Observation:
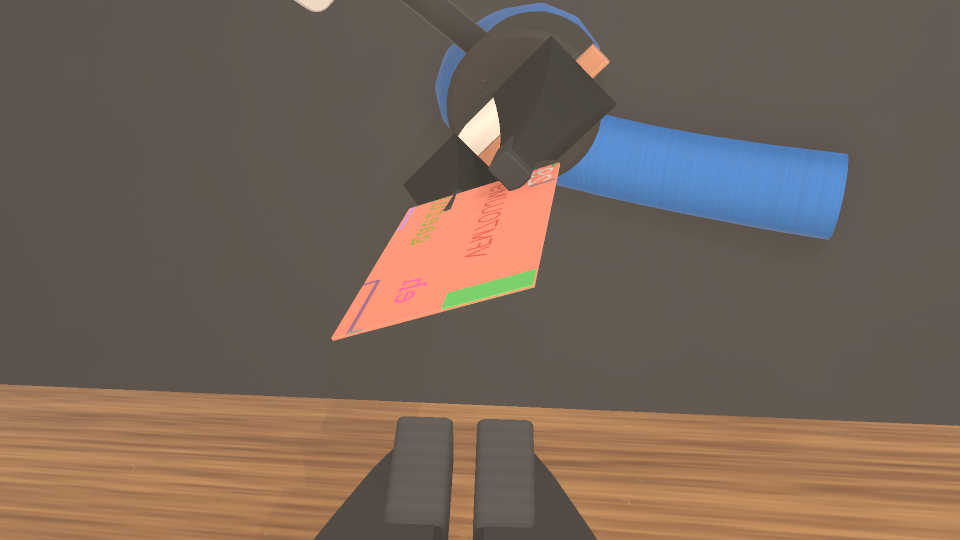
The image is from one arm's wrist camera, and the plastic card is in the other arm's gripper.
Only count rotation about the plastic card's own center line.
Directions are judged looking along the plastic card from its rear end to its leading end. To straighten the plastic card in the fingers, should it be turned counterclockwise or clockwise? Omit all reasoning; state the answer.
clockwise
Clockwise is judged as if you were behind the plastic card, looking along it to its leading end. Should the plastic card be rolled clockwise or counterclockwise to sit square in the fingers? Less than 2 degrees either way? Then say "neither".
clockwise
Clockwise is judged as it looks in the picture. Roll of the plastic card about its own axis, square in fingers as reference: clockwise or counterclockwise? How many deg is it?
clockwise, 25.5 degrees
